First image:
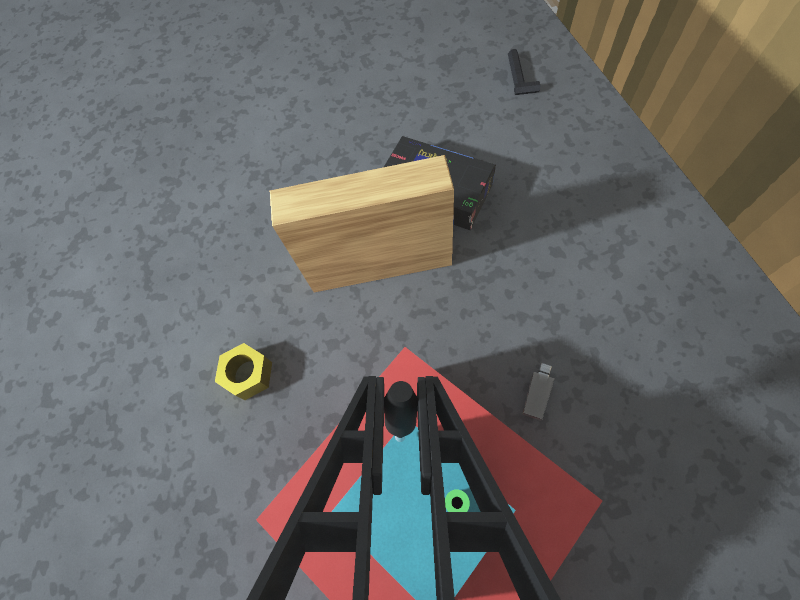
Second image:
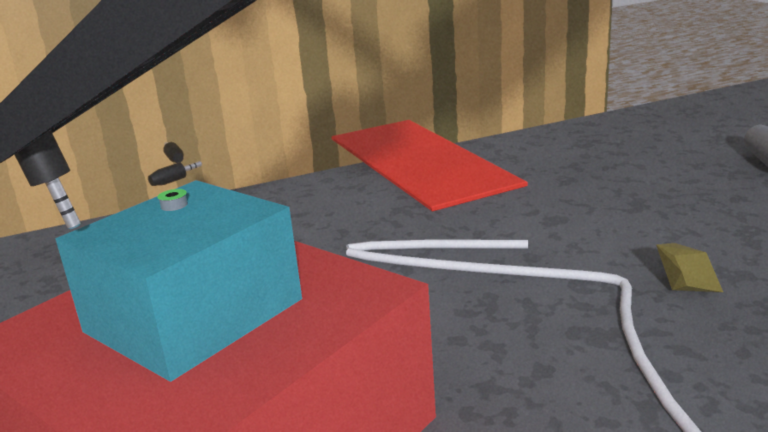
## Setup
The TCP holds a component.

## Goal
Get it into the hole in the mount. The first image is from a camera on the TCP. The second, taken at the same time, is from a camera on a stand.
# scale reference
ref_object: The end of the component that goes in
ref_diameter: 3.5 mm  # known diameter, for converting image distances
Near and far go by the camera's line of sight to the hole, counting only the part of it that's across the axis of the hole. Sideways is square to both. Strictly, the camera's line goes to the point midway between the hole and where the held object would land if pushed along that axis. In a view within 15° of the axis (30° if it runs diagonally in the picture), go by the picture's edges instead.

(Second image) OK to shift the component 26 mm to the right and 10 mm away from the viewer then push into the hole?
Not yet. Tilt the component's rear end 11° to the right and 10° toward the viewer, pivoting on its tip. Then make that move, and slide it straight in.

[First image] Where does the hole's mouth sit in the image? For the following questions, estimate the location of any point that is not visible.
[457, 502]

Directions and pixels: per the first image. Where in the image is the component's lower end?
[400, 437]

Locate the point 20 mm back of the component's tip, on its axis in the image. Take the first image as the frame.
[400, 413]

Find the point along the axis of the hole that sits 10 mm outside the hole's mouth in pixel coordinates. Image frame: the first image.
[457, 502]

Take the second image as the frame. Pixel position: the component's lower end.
[75, 226]

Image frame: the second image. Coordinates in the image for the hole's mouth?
[171, 194]

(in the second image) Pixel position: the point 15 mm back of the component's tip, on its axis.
[48, 174]

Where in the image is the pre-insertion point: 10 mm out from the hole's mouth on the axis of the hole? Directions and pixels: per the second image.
[165, 161]

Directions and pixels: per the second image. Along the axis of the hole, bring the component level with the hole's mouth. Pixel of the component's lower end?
[75, 228]

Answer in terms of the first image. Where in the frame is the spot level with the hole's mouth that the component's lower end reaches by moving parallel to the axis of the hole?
[400, 437]

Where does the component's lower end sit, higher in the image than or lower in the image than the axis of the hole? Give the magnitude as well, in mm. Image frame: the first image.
Higher, 21 mm

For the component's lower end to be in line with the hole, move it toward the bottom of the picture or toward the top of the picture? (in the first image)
Down
